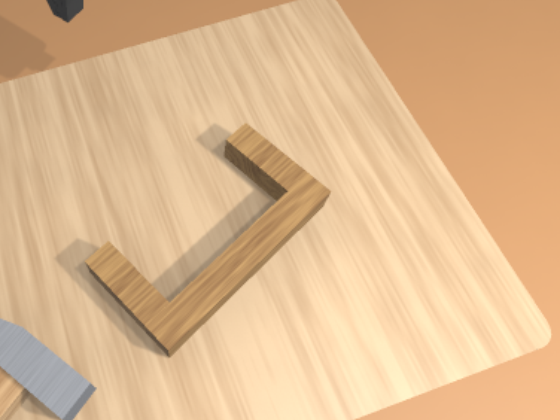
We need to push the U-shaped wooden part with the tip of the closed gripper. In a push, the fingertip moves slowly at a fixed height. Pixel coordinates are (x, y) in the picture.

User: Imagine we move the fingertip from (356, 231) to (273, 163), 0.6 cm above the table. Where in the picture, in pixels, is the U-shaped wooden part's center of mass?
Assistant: (222, 244)

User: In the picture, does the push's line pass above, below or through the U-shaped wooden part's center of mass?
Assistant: Above it

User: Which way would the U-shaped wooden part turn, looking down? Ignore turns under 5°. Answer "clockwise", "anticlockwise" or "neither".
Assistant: anticlockwise
